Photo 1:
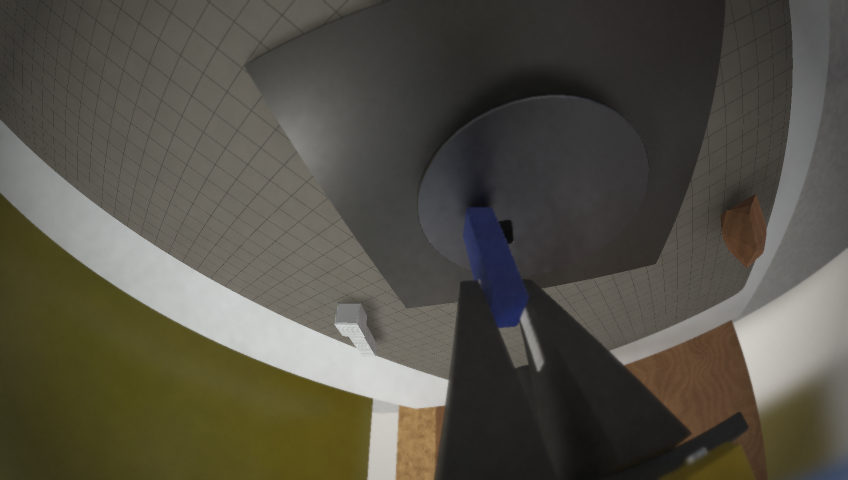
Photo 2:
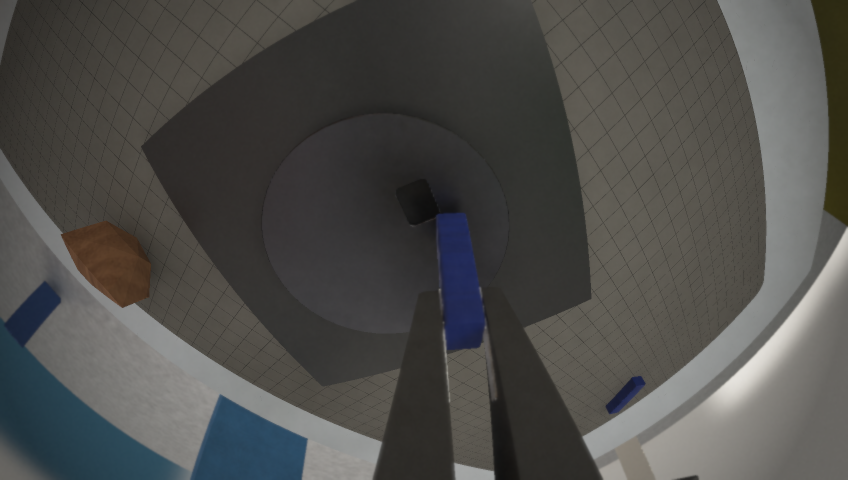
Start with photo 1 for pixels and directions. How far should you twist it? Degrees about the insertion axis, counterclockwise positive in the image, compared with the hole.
+19.0
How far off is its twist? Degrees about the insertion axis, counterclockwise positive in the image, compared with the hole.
-19.0
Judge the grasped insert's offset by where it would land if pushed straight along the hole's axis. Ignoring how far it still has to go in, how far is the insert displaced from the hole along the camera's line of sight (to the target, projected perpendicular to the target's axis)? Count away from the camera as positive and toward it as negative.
-12.7 mm
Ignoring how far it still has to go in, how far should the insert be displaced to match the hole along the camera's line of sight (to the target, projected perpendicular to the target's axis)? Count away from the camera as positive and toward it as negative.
+12.7 mm
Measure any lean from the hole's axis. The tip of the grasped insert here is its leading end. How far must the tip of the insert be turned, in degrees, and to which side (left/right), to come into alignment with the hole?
7.2 degrees, right
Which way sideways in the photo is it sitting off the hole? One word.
left
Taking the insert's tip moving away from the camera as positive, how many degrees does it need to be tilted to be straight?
-11.2°
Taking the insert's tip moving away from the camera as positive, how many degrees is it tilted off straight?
11.2°
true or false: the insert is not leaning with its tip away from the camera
false
